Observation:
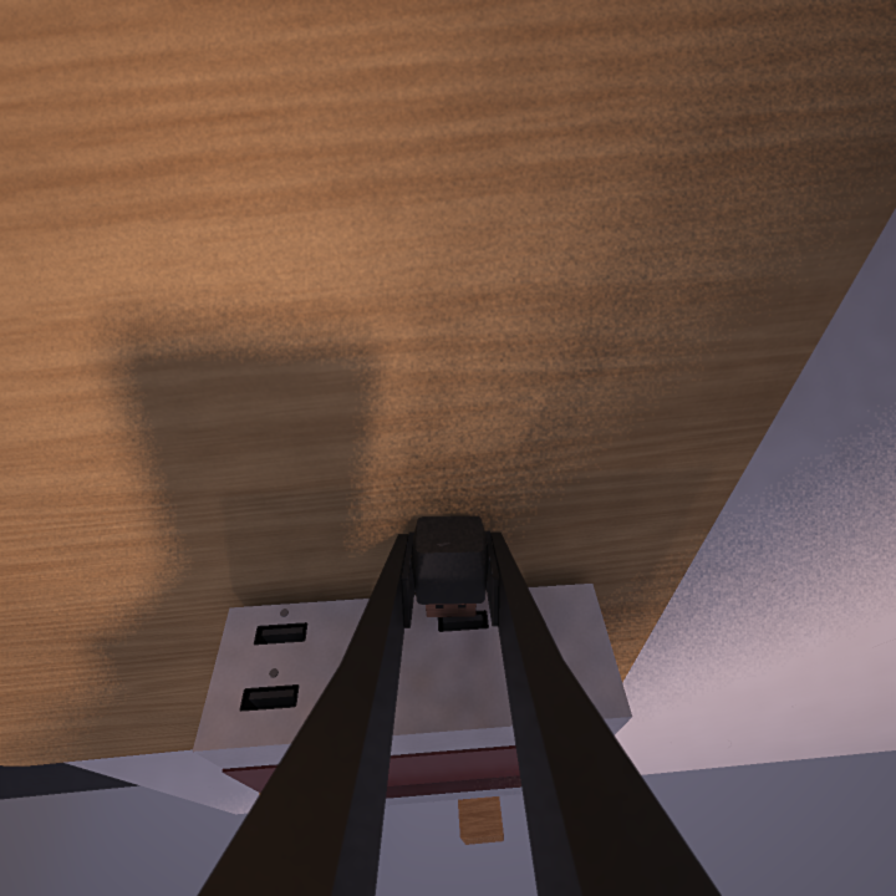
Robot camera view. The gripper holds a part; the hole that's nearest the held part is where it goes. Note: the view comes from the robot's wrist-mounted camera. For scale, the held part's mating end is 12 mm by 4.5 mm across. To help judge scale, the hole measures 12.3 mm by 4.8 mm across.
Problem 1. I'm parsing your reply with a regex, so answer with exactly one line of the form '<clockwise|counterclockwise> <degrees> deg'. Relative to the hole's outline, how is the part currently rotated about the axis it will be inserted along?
clockwise 3 deg

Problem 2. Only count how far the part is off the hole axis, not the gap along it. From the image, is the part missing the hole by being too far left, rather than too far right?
Yes

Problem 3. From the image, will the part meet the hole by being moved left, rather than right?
No

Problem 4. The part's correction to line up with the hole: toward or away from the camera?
Toward
